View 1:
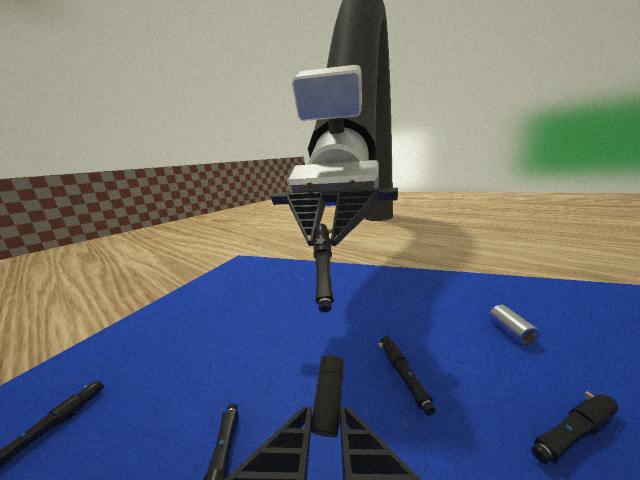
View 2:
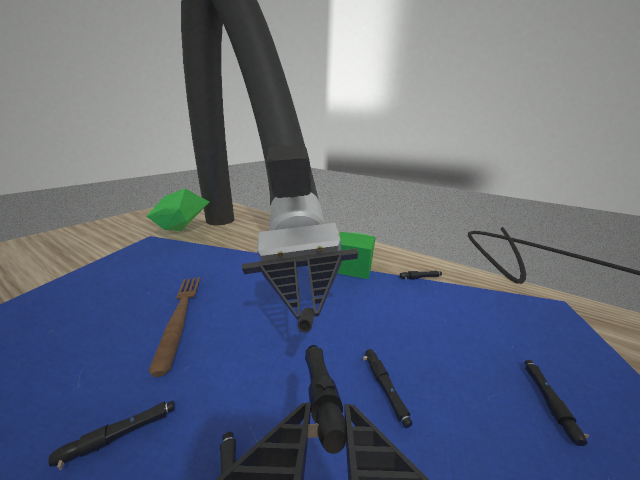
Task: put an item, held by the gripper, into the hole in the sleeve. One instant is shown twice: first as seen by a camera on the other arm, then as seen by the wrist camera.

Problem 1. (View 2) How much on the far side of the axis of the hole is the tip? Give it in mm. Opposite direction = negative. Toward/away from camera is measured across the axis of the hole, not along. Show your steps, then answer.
View 2: tip at [312, 350], hole at [304, 325]
View 1: tip at [325, 309], hole at [332, 359]
Let g be the gap along the axis, d the offset away from view 2's camera, and s the offset to the right in view 2
s ≈ 8.1 mm
In view 2 it looks 11.1 mm out along the axis: 0.37 g + 0.93 d - 0.06 s = 11.1
In view 1 it looks 21.6 mm out along the axis: 0.94 g - 0.31 d - 0.12 s = 21.6
Solving: g = 24.9 mm, d = 2.6 mm
So: 2.6
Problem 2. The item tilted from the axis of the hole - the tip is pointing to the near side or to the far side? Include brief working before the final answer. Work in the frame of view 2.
Tip at [312, 350]
50 mm back along its center line: [328, 414]
If it were straight, that would be at [301, 422]
The difference has a component of 11.2 px to the near side
At about 2.91 px/mm, that's 11.2 / 2.91 = 3.8 mm
Its back end leans asin(3.8 / 50) = 4° that way, so its tip points to the far side
So: far side
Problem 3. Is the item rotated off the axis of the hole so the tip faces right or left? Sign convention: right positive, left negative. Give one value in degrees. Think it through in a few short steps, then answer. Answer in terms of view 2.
Tip at [312, 350]
50 mm back along its center line: [328, 414]
If it were straight, that would be at [301, 422]
The difference has a component of 25.0 px right
At about 2.94 px/mm, that's 25.0 / 2.94 = 8.5 mm
Its back end leans asin(8.5 / 50) = 10° that way, so its tip points left
So: -10
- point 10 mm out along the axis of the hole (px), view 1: [335, 335]
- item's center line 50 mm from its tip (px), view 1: [321, 238]
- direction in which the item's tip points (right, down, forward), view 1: [0.05, 0.70, -0.71]
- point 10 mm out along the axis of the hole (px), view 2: [302, 331]
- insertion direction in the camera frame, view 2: [0.01, -0.01, 1.00]
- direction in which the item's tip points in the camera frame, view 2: [-0.17, 0.03, 0.99]
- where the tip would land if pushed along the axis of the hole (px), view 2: [315, 332]
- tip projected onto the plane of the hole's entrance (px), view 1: [316, 361]
